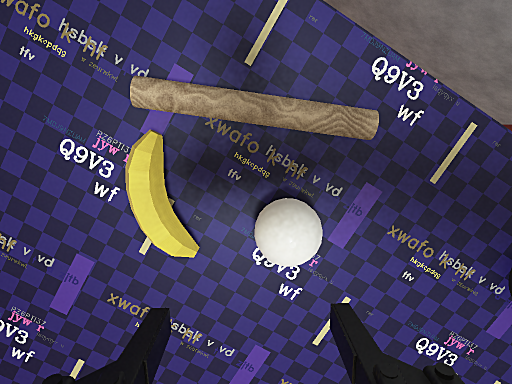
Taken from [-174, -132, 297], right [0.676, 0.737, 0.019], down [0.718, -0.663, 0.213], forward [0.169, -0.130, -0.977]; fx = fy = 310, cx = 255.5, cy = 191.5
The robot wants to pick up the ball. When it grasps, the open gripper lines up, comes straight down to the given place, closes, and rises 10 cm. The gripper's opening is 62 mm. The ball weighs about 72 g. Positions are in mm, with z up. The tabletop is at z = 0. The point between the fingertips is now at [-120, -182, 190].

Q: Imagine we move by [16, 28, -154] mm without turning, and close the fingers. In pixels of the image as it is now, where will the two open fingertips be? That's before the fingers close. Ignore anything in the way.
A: [250, 202] and [321, 201]

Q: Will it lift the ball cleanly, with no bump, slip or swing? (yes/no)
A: no
